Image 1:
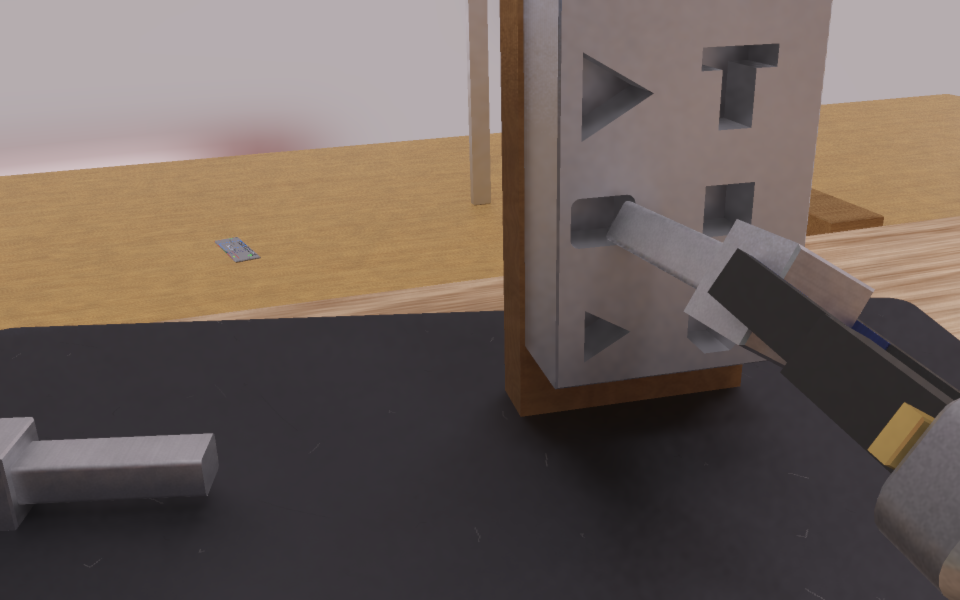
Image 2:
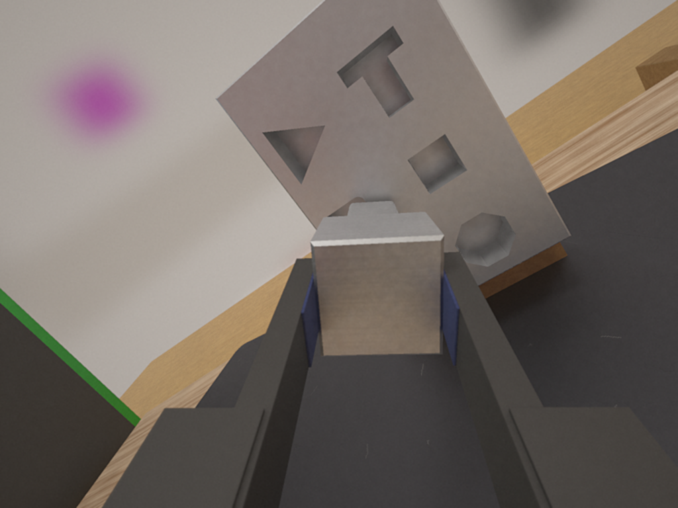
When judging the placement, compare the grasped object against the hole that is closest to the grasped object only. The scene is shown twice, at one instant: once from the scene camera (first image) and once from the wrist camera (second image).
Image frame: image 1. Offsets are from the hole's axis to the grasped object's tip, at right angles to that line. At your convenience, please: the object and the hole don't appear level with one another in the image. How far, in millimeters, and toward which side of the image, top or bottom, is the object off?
Toward the bottom, 2.8 mm
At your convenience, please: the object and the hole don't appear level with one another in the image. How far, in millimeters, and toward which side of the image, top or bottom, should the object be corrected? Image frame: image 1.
Toward the top, 2.8 mm
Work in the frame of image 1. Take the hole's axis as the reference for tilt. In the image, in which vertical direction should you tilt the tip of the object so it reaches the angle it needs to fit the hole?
Up
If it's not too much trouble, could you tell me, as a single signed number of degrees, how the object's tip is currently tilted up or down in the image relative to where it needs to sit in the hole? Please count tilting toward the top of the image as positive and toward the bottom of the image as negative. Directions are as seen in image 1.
-2.8°
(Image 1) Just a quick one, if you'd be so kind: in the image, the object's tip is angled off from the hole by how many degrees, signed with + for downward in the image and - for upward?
+2.8°
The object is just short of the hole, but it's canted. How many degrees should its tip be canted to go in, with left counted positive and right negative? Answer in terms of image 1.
-4.4°
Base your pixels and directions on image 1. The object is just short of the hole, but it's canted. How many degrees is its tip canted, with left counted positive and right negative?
+4.4°
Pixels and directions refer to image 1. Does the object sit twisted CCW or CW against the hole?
It sits twisted 32.0° CW.
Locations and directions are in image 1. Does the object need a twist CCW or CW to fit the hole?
It needs a 32.0° twist CCW.
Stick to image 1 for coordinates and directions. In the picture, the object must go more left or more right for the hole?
More left
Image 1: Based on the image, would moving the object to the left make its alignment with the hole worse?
No
